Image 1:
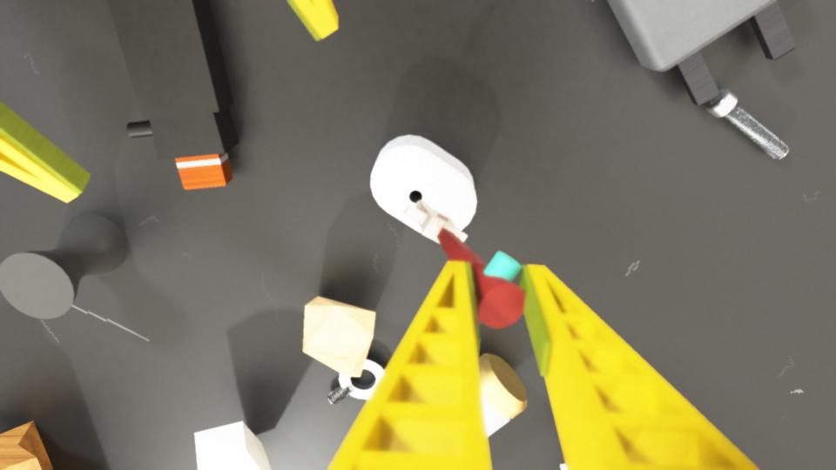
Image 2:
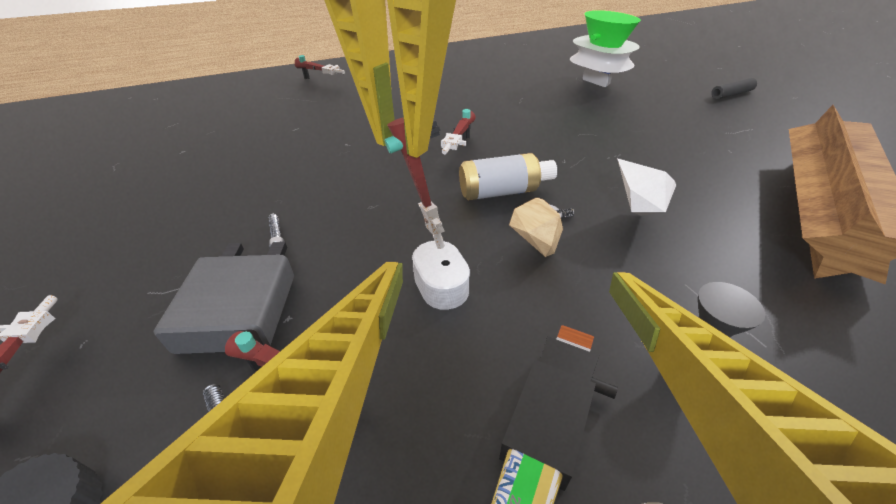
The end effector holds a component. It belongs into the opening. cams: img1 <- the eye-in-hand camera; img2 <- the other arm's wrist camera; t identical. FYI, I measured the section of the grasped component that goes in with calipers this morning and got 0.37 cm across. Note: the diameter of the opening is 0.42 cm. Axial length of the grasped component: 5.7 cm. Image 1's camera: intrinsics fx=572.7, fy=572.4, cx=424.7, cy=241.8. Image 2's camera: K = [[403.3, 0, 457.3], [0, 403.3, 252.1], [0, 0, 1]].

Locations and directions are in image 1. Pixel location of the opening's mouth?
(415, 196)
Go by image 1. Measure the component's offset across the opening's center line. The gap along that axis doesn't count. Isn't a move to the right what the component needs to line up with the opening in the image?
No
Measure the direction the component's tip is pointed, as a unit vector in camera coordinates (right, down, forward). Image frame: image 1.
[-0.29, -0.40, 0.87]
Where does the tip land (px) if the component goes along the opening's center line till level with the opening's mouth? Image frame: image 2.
(441, 262)
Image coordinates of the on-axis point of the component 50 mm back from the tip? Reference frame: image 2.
(405, 139)
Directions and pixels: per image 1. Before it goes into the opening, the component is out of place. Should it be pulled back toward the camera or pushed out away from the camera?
Pushed out
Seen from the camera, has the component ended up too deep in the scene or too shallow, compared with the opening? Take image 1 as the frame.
Too shallow
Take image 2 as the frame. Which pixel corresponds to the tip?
(440, 246)
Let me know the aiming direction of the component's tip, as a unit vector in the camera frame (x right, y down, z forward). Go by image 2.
[0.25, 0.82, 0.51]
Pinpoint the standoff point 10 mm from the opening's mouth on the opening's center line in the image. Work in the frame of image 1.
(414, 208)
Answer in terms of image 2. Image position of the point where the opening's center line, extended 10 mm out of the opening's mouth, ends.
(445, 246)
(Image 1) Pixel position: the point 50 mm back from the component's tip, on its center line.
(489, 289)
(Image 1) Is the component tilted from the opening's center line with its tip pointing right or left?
Left
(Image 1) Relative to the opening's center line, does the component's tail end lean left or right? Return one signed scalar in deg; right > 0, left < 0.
18
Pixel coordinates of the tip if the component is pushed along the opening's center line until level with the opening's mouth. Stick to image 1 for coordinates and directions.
(422, 195)
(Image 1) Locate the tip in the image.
(421, 205)
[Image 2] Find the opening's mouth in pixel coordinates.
(445, 262)
